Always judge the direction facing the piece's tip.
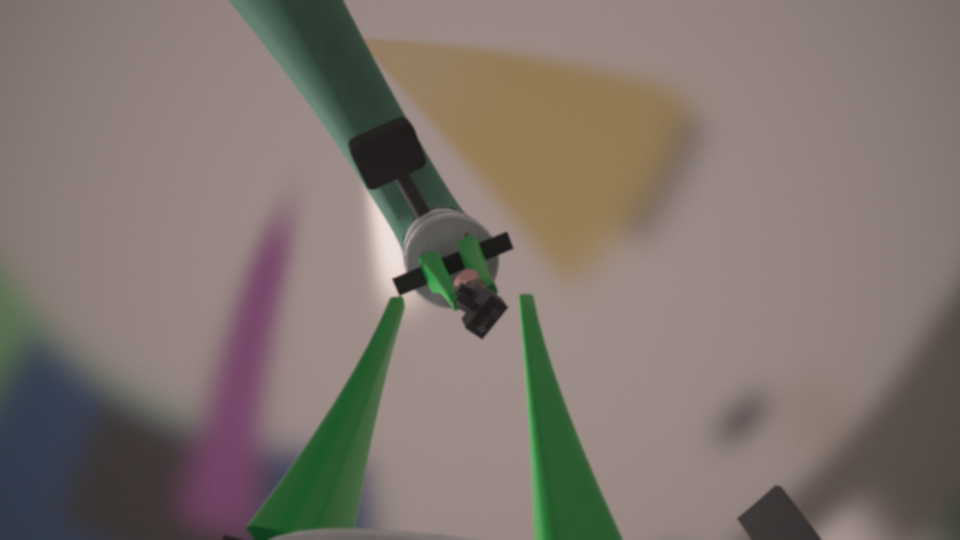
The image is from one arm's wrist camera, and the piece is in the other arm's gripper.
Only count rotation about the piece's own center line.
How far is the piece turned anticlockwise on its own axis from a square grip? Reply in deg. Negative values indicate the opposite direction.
31
